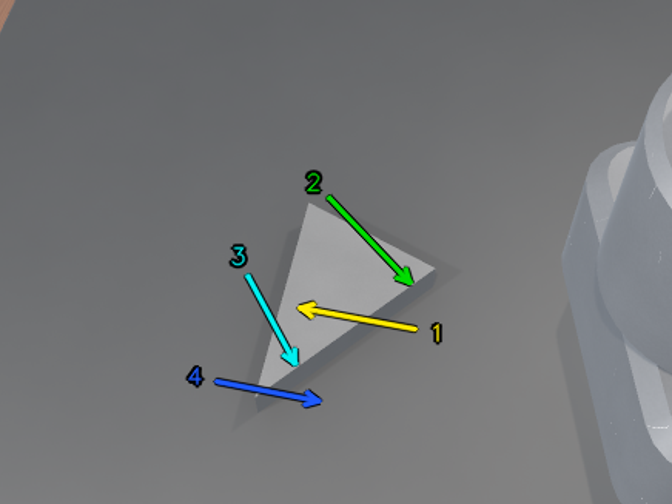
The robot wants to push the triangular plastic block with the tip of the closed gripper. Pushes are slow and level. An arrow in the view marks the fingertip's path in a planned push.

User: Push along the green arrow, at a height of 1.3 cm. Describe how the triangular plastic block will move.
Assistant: It slides, and turns clockwise by about 15° (seen from above).
